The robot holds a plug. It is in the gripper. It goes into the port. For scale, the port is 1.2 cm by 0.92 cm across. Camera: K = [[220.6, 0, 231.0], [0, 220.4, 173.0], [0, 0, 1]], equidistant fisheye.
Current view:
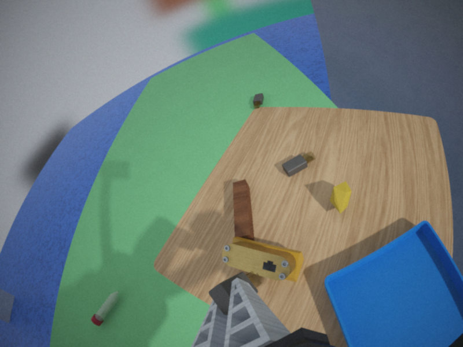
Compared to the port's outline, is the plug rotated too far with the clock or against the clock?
with
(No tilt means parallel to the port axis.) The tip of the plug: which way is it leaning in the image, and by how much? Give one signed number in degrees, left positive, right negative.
2°
